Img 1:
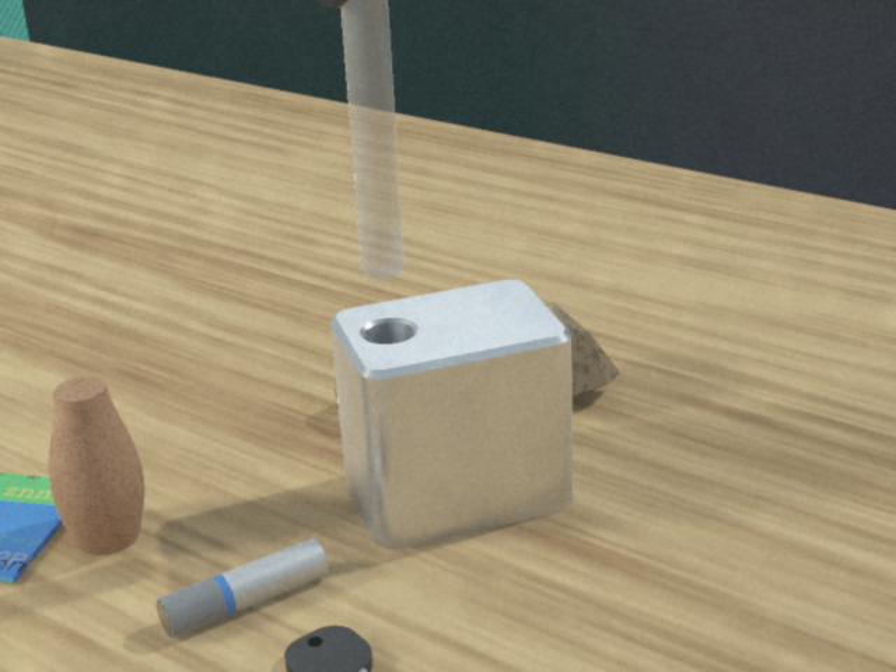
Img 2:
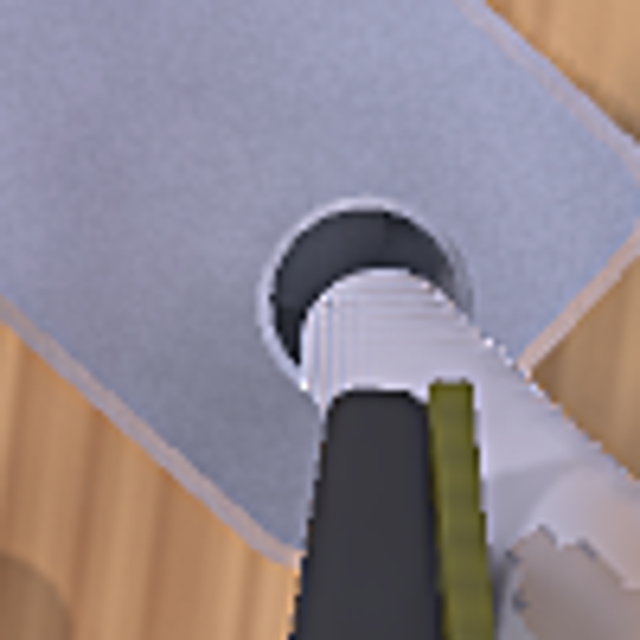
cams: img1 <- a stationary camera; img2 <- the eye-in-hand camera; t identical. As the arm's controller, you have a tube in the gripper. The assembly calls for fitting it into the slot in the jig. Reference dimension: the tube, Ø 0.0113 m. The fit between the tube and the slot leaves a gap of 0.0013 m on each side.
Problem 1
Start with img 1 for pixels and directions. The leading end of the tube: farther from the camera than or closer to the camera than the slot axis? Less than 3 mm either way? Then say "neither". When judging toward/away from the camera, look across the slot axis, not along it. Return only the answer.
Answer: neither
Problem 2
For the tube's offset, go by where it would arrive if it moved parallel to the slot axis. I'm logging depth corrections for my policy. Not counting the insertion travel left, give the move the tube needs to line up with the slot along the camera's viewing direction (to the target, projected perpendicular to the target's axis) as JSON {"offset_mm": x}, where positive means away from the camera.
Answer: {"offset_mm": -1.1}
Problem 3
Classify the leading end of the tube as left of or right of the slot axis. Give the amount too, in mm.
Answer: left, 0.3 mm
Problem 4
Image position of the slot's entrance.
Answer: (388, 330)
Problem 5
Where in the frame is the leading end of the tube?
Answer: (383, 270)
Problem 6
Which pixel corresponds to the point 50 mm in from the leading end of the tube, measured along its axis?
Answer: (370, 86)
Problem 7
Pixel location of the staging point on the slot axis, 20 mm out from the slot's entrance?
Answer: (383, 262)
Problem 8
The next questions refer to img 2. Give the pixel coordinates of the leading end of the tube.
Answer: (380, 349)
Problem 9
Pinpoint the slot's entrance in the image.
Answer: (365, 303)
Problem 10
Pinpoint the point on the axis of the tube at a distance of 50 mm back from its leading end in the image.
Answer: (484, 485)
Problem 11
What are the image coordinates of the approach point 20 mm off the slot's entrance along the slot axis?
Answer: (397, 342)
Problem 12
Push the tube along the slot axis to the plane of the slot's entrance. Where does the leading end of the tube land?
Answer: (354, 315)
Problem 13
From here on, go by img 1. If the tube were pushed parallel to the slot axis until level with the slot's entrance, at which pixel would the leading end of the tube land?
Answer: (387, 329)
